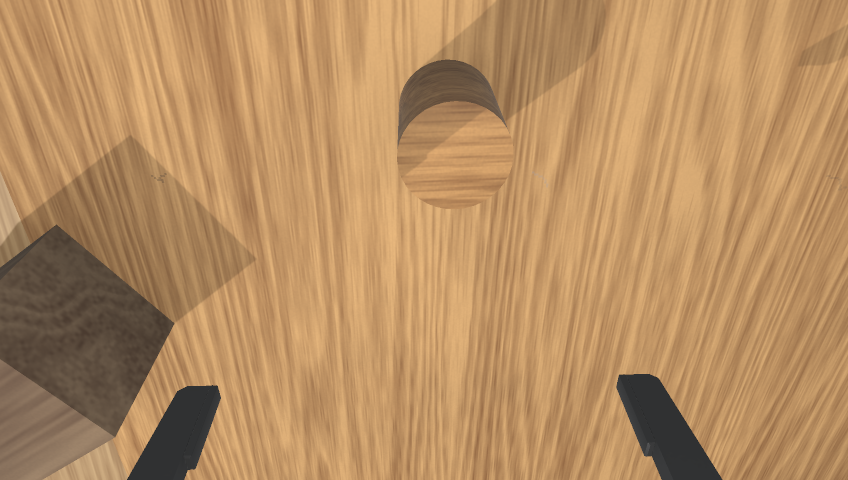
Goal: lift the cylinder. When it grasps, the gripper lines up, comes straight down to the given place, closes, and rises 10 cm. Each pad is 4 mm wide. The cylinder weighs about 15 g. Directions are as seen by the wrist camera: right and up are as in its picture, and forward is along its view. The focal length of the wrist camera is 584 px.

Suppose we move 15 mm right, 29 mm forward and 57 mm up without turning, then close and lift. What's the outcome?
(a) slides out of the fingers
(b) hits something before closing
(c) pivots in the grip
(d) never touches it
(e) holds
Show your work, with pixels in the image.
Open fingertips: (311, 152) and (634, 145)
Their height above the table: 24 mm
Way in: clear.
The fingers overlap it by 13 mm from their tips.
Width at the pads: 28 mm
Once gripped, the pads press on it about 5° from head-on.
Weight: about 15 g
Center of mass: (450, 130), 3 mm horizontally from the middle of where it's gripped
The pads can hold that.
Answer: e

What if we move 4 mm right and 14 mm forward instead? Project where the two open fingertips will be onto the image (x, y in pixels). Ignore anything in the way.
(257, 375) and (616, 366)

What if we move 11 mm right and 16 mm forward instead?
(288, 373) and (639, 364)

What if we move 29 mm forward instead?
(257, 363) and (581, 354)

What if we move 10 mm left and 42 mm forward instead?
(235, 353) and (535, 345)

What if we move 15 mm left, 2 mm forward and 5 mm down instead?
(153, 412) and (546, 401)

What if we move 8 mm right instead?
(256, 390) and (653, 380)

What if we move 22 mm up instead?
(219, 292) and (616, 283)
